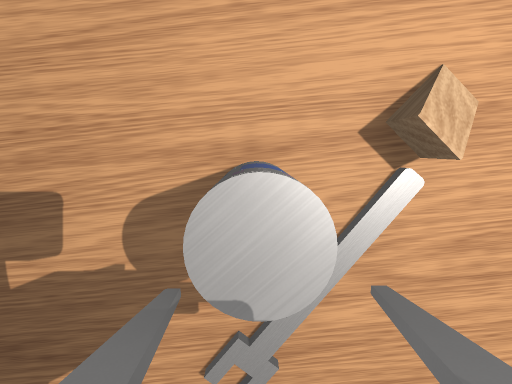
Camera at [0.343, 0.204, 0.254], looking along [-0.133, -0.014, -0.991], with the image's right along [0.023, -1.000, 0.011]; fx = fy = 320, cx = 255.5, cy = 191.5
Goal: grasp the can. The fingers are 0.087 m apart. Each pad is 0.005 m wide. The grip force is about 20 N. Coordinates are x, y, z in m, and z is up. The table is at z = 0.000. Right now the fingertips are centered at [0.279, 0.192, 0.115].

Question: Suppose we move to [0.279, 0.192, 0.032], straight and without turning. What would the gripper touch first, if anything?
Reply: The can

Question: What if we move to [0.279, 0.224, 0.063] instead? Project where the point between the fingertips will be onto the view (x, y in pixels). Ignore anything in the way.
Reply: [218, 252]

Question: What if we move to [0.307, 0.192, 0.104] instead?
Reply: [276, 224]

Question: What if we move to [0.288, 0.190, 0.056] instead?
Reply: [272, 235]

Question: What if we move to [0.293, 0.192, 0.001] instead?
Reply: [266, 211]

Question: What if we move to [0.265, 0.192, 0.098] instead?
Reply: [272, 301]

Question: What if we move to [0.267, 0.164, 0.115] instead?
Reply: [335, 316]

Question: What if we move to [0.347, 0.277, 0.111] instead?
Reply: [87, 135]

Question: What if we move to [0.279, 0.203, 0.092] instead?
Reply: [252, 271]
